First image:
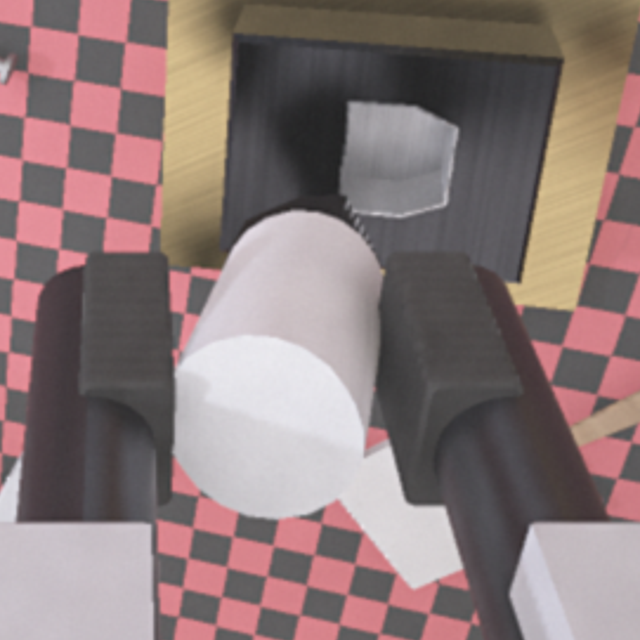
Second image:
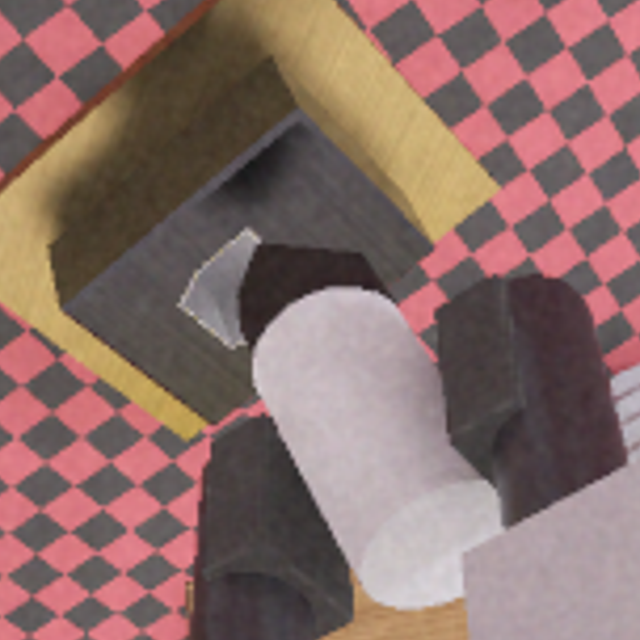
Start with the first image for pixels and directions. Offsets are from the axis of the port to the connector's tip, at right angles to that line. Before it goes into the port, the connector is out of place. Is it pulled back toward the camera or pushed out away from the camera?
Pushed out
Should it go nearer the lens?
Yes
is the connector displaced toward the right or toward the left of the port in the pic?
toward the left
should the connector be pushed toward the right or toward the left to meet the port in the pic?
toward the right
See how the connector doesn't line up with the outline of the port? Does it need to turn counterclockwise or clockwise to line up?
clockwise
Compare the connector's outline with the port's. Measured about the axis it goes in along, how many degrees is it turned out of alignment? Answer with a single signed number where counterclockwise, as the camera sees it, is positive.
+32 degrees
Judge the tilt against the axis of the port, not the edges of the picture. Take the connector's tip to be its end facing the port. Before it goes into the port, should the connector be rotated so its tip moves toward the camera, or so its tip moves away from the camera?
It should be rotated so its tip moves toward the camera.
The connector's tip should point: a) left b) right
a
